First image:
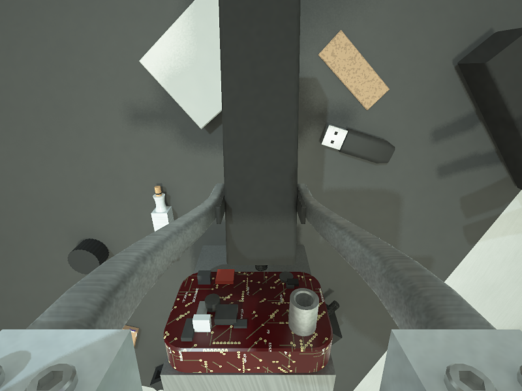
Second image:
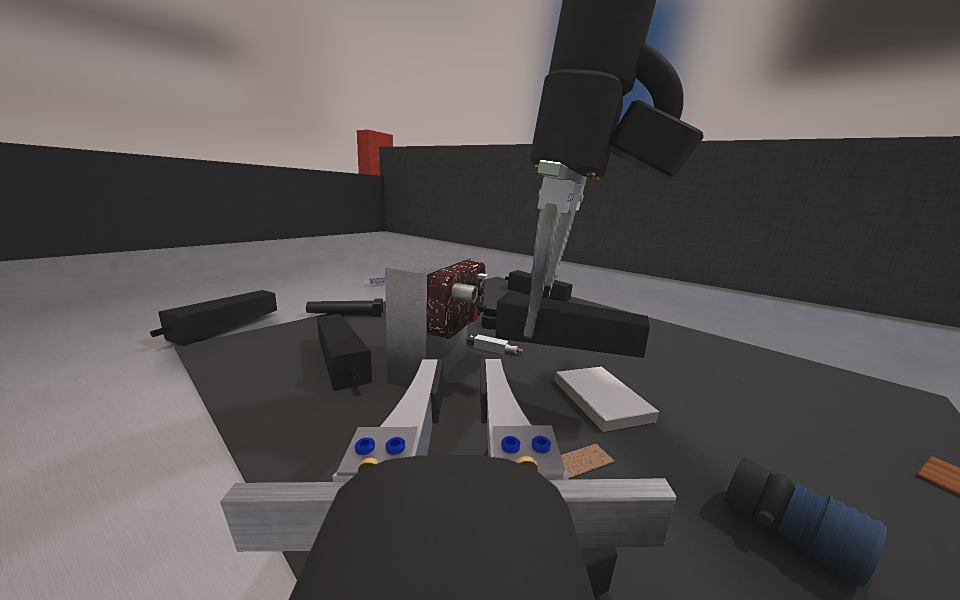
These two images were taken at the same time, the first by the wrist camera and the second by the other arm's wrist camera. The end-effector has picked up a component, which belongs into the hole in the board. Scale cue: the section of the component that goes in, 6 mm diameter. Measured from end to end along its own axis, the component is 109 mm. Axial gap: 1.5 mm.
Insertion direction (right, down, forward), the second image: [-0.92, -0.17, 0.34]
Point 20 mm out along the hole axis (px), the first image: [307, 259]
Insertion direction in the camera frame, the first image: [0.00, 0.91, 0.42]

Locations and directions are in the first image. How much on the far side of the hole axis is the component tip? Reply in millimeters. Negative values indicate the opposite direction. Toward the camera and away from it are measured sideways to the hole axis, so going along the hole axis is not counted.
15.8

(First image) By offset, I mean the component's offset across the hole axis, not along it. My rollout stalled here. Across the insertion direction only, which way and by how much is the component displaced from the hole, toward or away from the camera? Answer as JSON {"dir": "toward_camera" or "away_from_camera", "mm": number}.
{"dir": "away_from_camera", "mm": 15.8}
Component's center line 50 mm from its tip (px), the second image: [552, 322]
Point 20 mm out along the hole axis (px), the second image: [502, 299]
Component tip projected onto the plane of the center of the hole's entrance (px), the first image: [261, 270]
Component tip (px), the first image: [261, 267]
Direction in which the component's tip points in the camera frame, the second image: [-0.93, -0.13, 0.35]
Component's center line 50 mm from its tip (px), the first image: [260, 167]
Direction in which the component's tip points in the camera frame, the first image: [0.01, 0.89, 0.45]
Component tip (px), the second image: [484, 311]
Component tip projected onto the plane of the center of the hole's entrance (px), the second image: [482, 311]

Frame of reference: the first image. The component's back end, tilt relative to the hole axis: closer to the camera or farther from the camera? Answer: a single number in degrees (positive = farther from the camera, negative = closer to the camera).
-2
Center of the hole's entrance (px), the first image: [304, 298]
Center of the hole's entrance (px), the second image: [474, 294]
